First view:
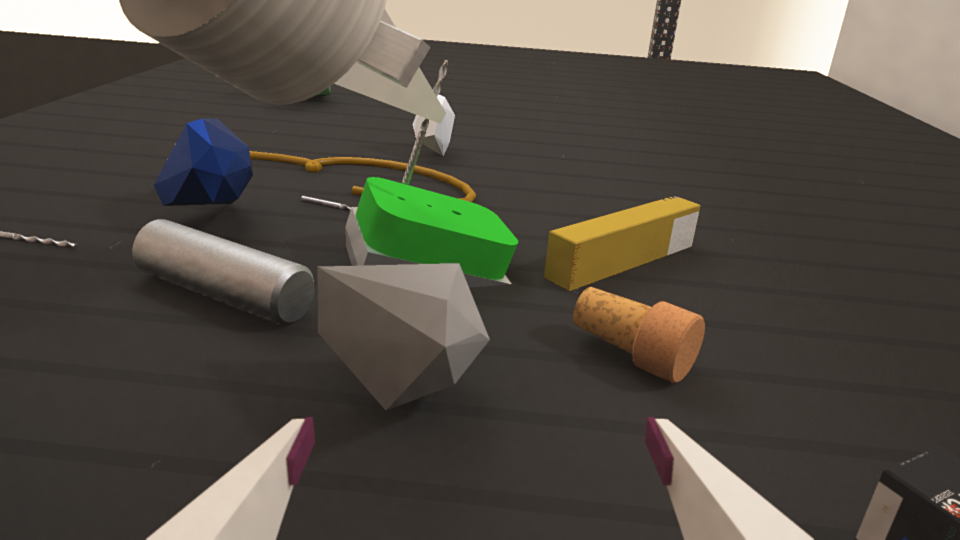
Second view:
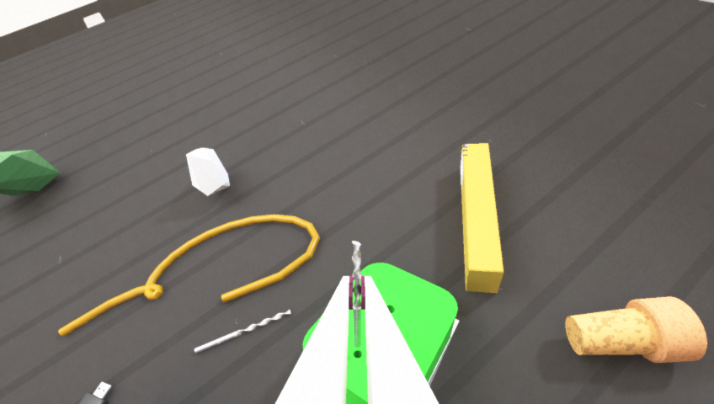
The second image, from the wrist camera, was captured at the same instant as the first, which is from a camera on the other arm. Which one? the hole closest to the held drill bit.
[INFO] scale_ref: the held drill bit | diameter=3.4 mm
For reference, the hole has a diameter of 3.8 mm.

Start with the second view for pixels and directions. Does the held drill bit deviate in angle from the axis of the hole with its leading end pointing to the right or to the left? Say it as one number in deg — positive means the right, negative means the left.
0
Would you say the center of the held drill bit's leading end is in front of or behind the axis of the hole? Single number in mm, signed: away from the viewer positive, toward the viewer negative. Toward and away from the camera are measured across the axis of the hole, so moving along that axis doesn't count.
-0.6
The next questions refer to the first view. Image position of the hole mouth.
(401, 198)
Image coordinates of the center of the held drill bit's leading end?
(405, 183)
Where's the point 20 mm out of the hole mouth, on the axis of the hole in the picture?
(414, 159)
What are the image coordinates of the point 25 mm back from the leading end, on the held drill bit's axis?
(422, 133)
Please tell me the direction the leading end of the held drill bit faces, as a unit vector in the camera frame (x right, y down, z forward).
[-0.34, 0.88, 0.33]
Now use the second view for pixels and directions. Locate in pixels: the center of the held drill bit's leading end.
(357, 345)
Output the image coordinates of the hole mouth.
(357, 353)
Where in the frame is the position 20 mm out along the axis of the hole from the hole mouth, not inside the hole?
(357, 326)
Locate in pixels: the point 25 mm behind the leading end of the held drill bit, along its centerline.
(357, 308)
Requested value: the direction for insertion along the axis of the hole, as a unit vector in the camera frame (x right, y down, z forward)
[0.00, 0.82, 0.57]
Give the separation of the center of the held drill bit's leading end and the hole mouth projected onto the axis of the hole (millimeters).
7.7
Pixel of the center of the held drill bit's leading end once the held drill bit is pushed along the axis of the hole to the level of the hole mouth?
(357, 355)
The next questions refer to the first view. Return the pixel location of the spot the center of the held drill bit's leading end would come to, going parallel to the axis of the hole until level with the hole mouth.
(400, 198)
